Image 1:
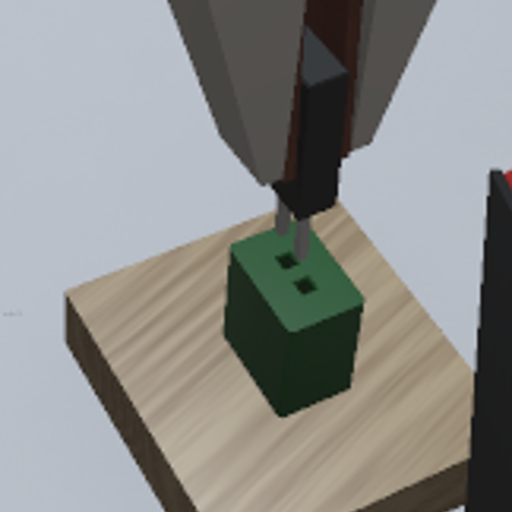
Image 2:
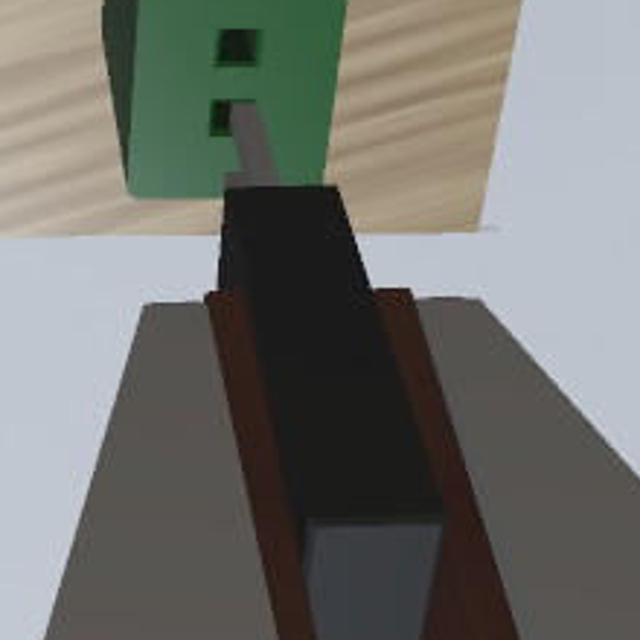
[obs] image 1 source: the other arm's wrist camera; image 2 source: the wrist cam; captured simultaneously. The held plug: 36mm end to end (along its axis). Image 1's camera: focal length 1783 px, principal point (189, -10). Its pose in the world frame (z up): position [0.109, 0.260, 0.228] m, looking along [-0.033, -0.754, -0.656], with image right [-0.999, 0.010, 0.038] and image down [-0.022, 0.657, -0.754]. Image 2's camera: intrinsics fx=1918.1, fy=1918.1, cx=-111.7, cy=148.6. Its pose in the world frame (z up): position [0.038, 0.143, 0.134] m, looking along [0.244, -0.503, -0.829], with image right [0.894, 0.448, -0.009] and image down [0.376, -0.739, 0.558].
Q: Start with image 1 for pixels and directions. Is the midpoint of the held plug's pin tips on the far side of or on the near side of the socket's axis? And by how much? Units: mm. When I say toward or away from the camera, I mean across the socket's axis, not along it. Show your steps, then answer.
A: Image 1: tip at (291, 243), socket at (296, 273)
Image 2: tip at (240, 147), socket at (235, 82)
Let g be the gap along the axis, d the offset away from image 1's camera, and s the offset to the right in image 1
s ≈ -1.2 mm
In image 1 it looks 4.0 mm out along the axis: 0.65 g + 0.76 d = 4.0
In image 2 it looks -0.7 mm across the axis (right is positive): -0.8 d - 0.6 s = -0.7
Solving: g = 4.1 mm, d = 1.8 mm
Answer: 1.8 mm to the far side
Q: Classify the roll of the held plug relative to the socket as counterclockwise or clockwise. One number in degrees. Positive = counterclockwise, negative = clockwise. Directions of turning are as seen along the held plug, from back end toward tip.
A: +1
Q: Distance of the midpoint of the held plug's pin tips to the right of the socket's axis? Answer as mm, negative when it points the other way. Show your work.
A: Tip at (291, 243), socket at (296, 273)
Gap along the axis ≈ 4.0 mm
Pushed straight in, it lands at (289, 262)
Its miss has a component of 8.5 px left
Scale that way ≈ 7.06 px/mm
Offset = 8.5 / 7.06 = 1.2 mm
Answer: -1.2
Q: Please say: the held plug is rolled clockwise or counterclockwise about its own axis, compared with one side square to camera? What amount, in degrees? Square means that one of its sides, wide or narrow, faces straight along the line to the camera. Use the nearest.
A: 35° counterclockwise
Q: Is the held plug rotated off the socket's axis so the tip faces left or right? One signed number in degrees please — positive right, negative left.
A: +1
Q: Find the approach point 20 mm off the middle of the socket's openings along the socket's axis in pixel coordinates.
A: (308, 176)
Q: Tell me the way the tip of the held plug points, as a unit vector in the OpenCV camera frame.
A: [-0.02, 0.76, 0.65]
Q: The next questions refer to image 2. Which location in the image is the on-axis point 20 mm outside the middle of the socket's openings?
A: (287, 281)
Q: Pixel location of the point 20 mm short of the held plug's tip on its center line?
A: (299, 366)
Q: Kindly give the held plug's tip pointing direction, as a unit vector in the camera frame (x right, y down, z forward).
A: [-0.01, -0.57, 0.82]
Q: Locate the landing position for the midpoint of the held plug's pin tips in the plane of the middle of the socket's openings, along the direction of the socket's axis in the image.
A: (230, 112)
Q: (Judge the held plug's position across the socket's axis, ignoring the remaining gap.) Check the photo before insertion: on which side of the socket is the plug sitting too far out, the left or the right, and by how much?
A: The left, 0.7 mm
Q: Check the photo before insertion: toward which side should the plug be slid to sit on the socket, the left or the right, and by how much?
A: The right, 0.7 mm
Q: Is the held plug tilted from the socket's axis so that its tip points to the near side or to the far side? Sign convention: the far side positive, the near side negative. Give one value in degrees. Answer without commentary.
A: -1
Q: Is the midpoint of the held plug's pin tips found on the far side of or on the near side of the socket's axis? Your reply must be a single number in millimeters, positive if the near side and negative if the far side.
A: -2.0
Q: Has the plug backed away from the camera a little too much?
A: Yes
